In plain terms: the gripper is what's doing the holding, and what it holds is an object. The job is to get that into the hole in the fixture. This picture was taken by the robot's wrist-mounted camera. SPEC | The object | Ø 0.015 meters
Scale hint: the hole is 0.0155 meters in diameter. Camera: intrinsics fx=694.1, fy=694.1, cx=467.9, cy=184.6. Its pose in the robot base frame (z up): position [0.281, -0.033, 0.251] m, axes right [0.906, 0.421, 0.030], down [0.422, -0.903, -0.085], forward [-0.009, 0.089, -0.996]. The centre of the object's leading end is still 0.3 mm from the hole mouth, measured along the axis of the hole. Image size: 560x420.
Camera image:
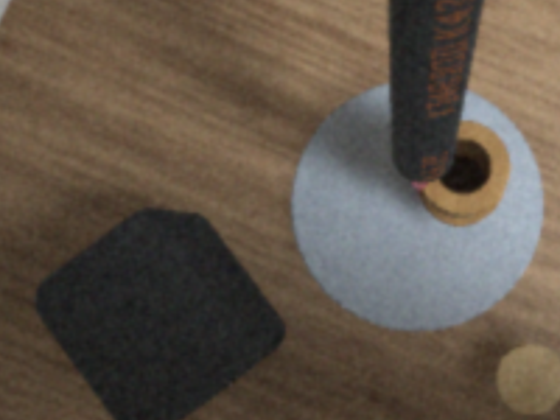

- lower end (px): [419, 188]
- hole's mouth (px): [463, 166]
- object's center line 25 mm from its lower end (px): [422, 152]
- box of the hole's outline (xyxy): [435, 138, 491, 194]
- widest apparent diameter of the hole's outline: 57 px
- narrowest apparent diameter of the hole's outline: 56 px
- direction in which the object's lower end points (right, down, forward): [-0.10, 0.35, 0.93]
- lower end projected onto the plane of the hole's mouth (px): [419, 188]
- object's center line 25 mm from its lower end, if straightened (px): [415, 180]
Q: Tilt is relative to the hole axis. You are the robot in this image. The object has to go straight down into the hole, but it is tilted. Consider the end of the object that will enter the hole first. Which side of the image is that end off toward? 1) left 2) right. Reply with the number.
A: 1
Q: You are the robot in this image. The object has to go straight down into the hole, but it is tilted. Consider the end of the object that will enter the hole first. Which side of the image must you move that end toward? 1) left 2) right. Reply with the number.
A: 2
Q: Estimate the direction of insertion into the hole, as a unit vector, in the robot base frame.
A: [0.00, 0.00, -1.00]
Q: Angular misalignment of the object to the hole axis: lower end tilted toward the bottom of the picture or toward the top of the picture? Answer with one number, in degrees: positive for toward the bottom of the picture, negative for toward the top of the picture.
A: 16
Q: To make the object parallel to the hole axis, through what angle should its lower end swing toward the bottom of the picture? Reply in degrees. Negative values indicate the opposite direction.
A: -16
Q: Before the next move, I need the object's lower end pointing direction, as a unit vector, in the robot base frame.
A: [0.05, -0.27, -0.96]
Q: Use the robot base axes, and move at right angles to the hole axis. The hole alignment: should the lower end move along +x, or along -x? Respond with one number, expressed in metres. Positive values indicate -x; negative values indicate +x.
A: -0.0082
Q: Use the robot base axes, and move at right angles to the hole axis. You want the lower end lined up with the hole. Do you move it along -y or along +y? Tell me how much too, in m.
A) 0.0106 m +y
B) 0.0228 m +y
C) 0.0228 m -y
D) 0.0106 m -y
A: A
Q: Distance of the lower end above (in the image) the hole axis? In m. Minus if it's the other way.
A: -0.0062
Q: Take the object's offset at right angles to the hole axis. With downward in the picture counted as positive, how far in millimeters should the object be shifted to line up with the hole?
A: -6.2 mm
